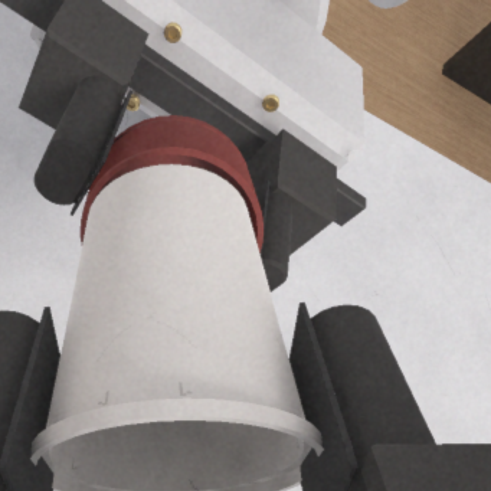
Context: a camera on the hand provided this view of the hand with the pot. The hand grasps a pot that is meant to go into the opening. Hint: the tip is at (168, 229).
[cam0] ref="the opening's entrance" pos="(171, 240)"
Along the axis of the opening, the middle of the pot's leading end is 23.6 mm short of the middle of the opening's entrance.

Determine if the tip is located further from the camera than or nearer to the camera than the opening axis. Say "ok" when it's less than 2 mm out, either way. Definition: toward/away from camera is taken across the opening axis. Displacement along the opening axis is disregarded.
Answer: Nearer
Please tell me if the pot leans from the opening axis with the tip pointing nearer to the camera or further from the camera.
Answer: Nearer
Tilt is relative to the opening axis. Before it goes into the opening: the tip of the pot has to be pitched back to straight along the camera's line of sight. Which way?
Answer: Away from the lens
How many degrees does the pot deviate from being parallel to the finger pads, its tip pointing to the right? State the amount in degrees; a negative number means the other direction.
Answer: -1
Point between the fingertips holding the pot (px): (174, 354)
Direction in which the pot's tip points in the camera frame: [-0.02, -0.86, 0.51]
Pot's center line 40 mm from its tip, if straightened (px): (168, 388)
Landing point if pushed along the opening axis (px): (168, 177)
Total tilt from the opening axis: 20°
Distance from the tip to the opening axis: 14.8 mm
